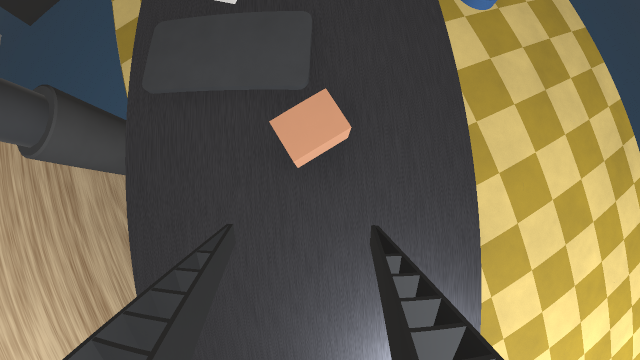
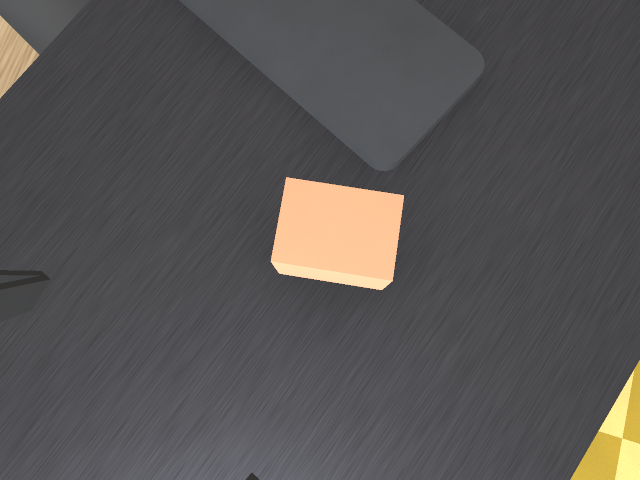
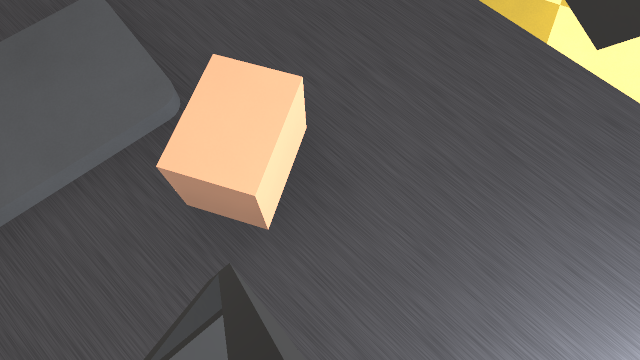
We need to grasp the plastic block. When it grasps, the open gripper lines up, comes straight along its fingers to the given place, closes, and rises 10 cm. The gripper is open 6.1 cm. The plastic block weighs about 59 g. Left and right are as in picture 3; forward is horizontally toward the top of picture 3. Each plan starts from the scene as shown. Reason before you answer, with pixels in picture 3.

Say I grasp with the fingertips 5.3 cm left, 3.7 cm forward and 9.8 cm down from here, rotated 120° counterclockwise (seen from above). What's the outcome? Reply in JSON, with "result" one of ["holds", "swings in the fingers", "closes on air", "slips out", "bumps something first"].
Open fingertips: [145, 155] and [298, 204]
Their height above the table: 2.4 cm
Way in: clear.
The fingers overlap it by 1.7 cm from their tips.
Width at the pads: 3.5 cm
Once gripped, the pads press on it head-on.
Weight: about 59 g
Center of mass: [241, 144]
The pads can hold that.
Answer: {"result": "holds"}

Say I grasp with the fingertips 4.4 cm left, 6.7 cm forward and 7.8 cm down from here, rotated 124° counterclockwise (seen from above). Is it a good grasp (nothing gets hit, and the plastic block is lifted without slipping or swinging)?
Open fingertips: [159, 60] and [324, 98]
Their height above the table: 4.4 cm
Way in: clear.
Between the pads: nothing. They close 0.4 cm short of it.
Answer: No.
